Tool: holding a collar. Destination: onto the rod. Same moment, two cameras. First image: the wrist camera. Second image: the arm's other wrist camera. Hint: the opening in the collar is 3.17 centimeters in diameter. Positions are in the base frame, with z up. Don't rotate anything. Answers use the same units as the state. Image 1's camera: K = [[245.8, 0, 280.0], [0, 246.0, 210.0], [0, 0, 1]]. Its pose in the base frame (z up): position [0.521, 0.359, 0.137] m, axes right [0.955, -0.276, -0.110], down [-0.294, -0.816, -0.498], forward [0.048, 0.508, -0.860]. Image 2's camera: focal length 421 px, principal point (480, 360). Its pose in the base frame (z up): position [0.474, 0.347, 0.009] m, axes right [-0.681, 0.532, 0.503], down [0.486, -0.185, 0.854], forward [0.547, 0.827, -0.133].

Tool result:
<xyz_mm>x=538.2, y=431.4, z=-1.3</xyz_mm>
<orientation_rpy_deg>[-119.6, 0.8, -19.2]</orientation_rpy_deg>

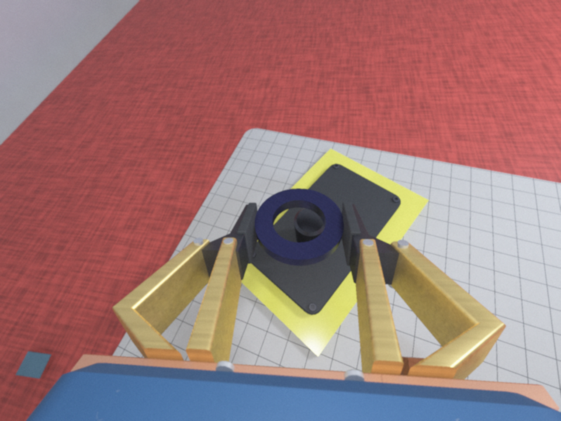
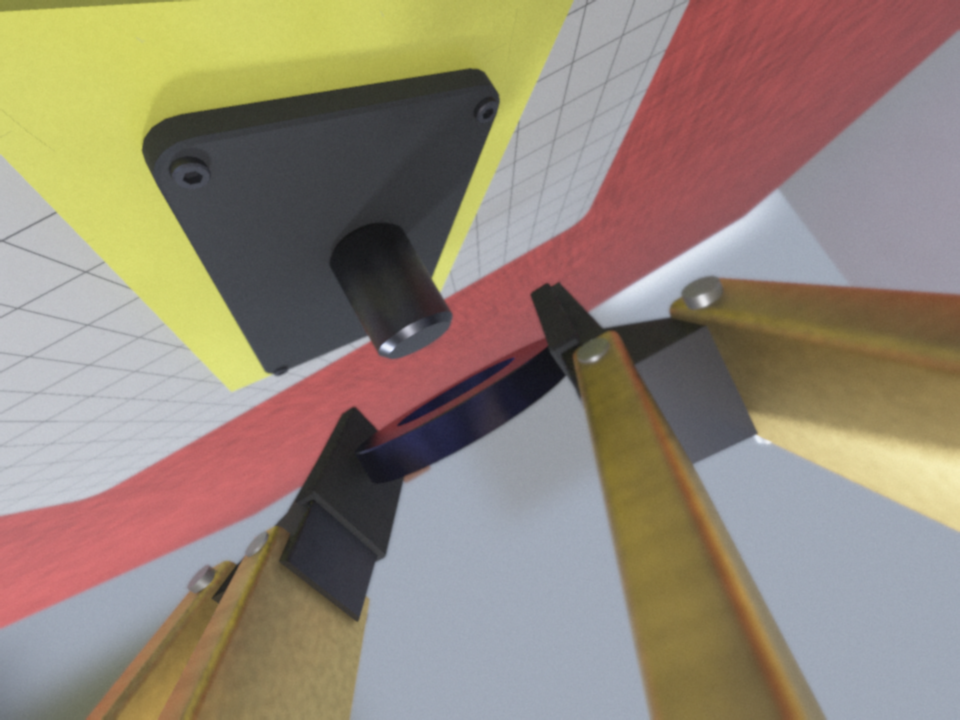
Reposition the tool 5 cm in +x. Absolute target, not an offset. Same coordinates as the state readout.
x=588.2, y=431.4, z=-1.3
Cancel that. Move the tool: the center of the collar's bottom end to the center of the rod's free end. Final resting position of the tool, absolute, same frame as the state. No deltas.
x=549.9, y=443.2, z=-20.1
